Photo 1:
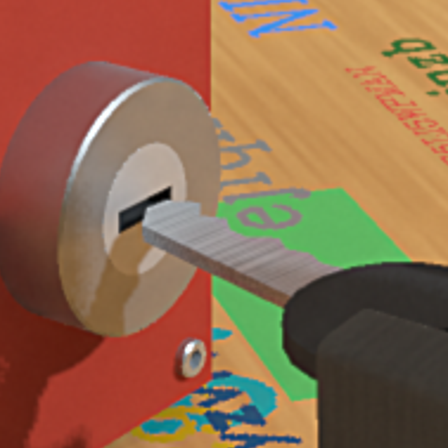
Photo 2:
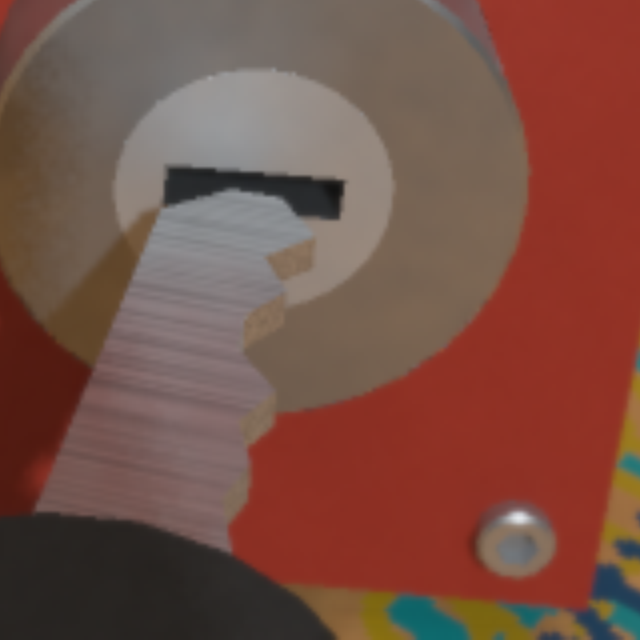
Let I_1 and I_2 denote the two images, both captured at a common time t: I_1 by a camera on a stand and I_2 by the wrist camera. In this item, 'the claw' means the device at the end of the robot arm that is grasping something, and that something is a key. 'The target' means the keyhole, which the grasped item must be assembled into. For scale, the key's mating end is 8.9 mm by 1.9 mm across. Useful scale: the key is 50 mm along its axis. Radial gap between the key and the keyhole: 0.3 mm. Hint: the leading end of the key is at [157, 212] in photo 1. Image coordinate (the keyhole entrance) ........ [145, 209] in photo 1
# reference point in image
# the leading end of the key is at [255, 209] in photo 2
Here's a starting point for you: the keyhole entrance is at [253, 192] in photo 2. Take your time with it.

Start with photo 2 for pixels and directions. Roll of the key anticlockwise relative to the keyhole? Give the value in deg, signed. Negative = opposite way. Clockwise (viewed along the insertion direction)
3

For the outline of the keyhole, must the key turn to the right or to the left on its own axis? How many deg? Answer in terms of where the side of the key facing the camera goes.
Right, 3°

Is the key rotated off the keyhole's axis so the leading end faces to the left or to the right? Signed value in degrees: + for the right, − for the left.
14

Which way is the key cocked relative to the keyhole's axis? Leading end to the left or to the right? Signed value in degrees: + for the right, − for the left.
14

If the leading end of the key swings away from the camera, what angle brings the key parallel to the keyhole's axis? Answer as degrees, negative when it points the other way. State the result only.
-3
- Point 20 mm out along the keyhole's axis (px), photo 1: [296, 251]
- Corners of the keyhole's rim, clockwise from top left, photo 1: [118, 212], [171, 185], [171, 206], [118, 233]
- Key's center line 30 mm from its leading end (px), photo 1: [343, 299]
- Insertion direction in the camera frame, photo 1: [-0.82, -0.24, 0.52]
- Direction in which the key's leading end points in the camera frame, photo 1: [-0.65, -0.32, 0.69]
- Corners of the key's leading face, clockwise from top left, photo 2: [231, 189], [281, 198], [279, 229], [229, 220]
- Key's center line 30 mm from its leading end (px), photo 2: [119, 609]
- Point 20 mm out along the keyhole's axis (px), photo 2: [283, 443]
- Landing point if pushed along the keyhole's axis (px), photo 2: [253, 191]
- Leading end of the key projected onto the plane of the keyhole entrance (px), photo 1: [145, 208]

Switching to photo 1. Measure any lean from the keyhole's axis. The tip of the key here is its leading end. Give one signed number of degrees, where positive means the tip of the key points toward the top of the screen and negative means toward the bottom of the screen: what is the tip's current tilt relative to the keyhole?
7
